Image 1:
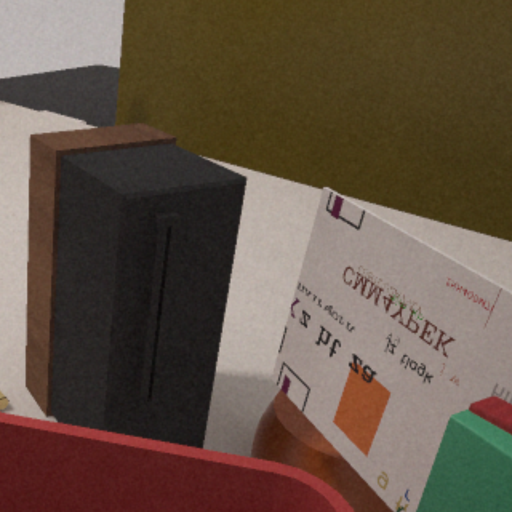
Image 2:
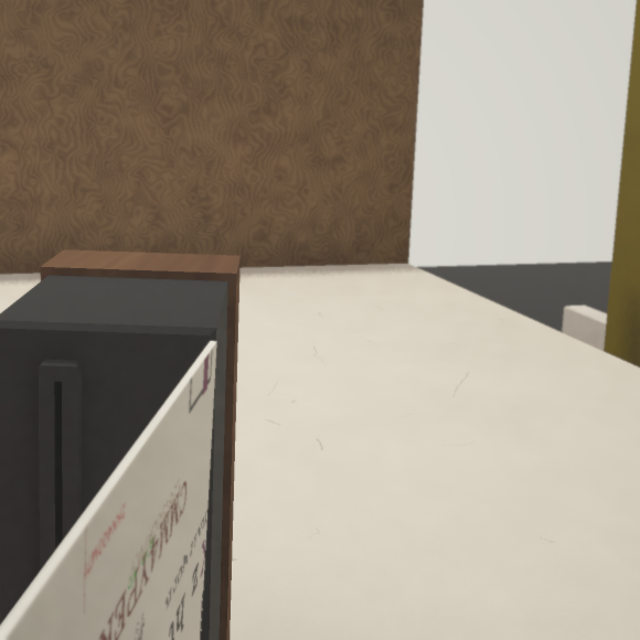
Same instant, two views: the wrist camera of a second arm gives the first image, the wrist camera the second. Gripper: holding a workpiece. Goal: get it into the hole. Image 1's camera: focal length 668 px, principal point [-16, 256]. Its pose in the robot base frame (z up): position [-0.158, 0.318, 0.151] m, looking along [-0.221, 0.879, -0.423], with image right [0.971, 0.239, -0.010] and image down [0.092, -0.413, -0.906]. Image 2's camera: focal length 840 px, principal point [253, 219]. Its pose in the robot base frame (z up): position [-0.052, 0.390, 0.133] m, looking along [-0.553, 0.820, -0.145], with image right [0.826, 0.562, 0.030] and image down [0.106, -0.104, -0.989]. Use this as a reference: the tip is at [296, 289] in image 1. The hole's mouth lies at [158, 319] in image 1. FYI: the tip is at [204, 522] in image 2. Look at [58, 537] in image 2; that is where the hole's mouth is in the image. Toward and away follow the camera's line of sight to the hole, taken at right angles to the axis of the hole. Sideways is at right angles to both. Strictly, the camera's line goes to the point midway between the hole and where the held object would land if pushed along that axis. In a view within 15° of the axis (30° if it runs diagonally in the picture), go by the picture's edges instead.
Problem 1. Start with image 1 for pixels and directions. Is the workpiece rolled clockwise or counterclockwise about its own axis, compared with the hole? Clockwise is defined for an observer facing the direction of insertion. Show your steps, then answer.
Across its tip, its midline runs from [273, 373] to [323, 192]
Matched to the hole, that would run from [276, 373] to [319, 192]
So it's rolled about 2° clockwise
Answer: Clockwise
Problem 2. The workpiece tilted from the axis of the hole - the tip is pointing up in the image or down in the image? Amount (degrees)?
Up, 7°
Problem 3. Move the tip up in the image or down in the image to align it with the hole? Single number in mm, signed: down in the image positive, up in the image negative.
26.9
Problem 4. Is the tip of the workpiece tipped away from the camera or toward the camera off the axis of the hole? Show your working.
Tip at [296, 289]
30 mm back along its center line: [381, 359]
If it were straight, that would be at [400, 352]
The difference has a component of 8.4 px toward the camera
At about 2.8 px/mm, that's 8.4 / 2.8 = 3.0 mm
Its rear end leans asin(3.0 / 30) = 6° that way, so its tip points away from the camera
Answer: Away
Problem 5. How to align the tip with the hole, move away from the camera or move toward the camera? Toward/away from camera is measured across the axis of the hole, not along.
Toward
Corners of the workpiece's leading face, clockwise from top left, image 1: [321, 192], [324, 192], [275, 373], [271, 373]
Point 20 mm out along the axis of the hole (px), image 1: [203, 358]
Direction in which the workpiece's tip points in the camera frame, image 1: [-0.18, -0.44, 0.88]
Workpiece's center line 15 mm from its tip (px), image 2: [175, 585]
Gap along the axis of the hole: 19.0 mm
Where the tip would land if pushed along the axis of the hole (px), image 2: [213, 464]
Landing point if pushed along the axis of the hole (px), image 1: [245, 258]
